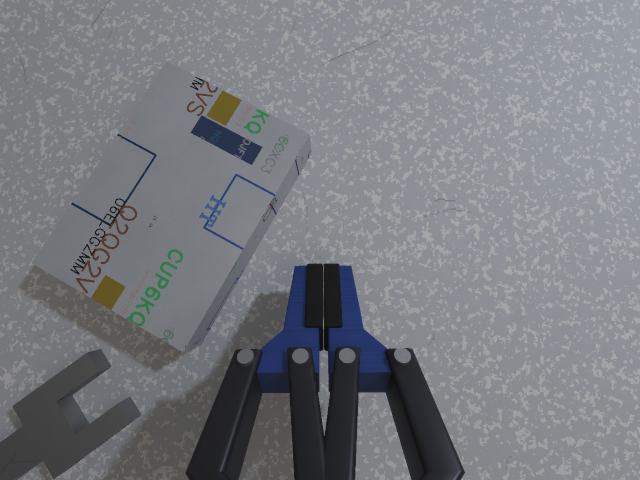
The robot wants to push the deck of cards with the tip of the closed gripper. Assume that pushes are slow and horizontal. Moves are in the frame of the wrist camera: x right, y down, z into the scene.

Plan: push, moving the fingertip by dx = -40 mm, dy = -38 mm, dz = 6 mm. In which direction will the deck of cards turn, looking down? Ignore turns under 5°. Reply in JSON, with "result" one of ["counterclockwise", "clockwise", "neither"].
{"result": "counterclockwise"}

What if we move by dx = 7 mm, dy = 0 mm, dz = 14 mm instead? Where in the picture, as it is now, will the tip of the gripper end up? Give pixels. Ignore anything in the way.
(339, 272)
